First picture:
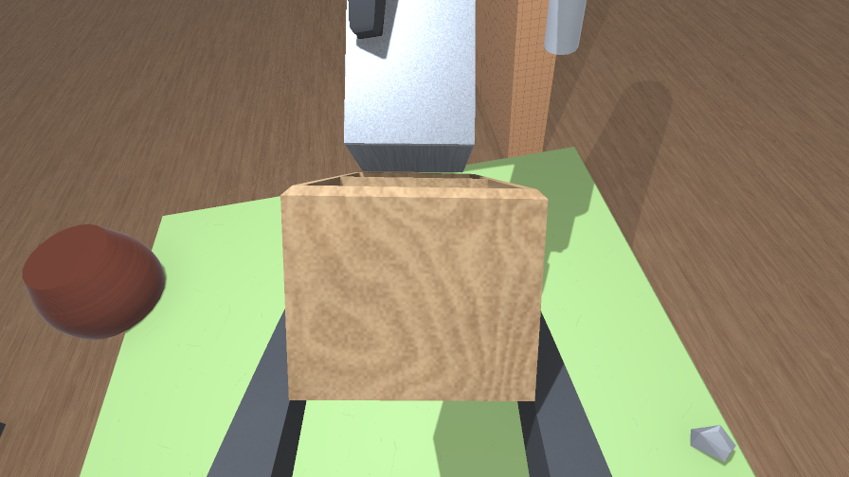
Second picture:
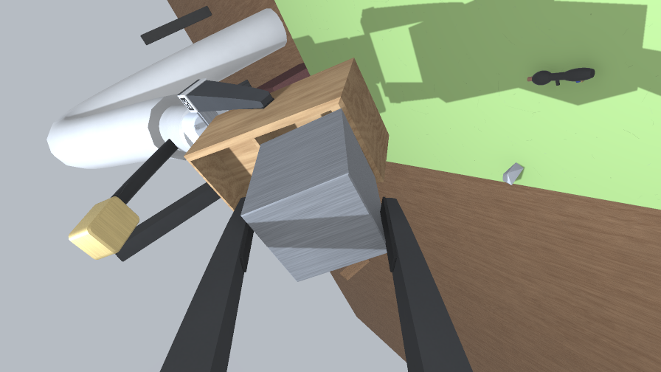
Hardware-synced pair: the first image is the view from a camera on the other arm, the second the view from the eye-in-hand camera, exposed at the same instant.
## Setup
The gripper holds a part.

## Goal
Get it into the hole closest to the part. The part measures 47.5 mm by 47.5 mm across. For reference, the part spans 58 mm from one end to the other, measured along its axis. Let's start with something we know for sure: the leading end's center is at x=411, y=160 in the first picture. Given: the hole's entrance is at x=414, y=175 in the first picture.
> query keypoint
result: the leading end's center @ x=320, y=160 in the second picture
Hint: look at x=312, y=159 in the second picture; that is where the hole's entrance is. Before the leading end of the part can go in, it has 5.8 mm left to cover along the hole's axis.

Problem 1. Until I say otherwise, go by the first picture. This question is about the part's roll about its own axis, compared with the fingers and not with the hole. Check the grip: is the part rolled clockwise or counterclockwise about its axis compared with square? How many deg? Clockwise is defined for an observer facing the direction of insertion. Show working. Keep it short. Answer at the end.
Across its leading end, its midline runs from x=355, y=159 to x=467, y=160
Square in the fingers, that would run from x=364, y=165 to x=463, y=154
So it's rolled about 27° counterclockwise
=> 27 deg counterclockwise
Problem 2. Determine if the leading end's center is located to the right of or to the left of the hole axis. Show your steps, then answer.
Leading end at x=411, y=160, hole at x=414, y=175
Gap along the axis ≈ 5.8 mm
Pushed straight in, it lands at x=411, y=174
Its miss has a component of 3.4 px left
Scale that way ≈ 2.44 px/mm
Offset = 3.4 / 2.44 = 1.4 mm
=> Left
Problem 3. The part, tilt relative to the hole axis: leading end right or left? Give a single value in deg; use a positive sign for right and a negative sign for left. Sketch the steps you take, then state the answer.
Leading end at x=411, y=160
50 mm back along its center line: x=412, y=43
If it were straight, that would be at x=412, y=32
The difference has a component of 0.0 px right
At about 2.45 px/mm, that's 0.0 / 2.45 = 0.0 mm
Its tail end leans asin(0.0 / 50) = 0° that way
=> 0
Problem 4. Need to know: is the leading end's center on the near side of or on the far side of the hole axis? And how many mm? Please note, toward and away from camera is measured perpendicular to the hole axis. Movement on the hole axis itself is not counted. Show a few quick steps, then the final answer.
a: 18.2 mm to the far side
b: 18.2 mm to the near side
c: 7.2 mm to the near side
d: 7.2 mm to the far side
The first picture: leading end at x=411, y=160, hole at x=414, y=175
The second picture: leading end at x=320, y=160, hole at x=312, y=159
Let g be the gap along the axis, d the offset away from the first picture's camera, and s the offset to the right in the first picture
s ≈ -1.4 mm
In the first picture it looks 6.1 mm out along the axis: 1.0 g + 0.03 d = 6.1
In the second picture it looks 4.1 mm across the axis (right is positive): 0.71 d + 0.71 s = 4.1
Solving: g = 5.9 mm, d = 7.2 mm
=> d
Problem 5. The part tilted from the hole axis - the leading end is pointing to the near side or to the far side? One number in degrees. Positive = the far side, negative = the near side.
-13
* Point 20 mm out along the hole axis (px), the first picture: x=415, y=124
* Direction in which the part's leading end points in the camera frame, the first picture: [-0.01, 1.00, -0.06]
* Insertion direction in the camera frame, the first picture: [-0.02, 0.98, 0.18]
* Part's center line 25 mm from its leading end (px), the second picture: x=319, y=188
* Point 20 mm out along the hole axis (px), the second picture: x=304, y=182
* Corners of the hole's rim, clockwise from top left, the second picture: x=254, y=138, x=331, y=110, x=369, y=180, x=298, y=198
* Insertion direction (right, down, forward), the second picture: [0.19, -0.67, 0.72]
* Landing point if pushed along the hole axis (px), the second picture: x=322, y=154
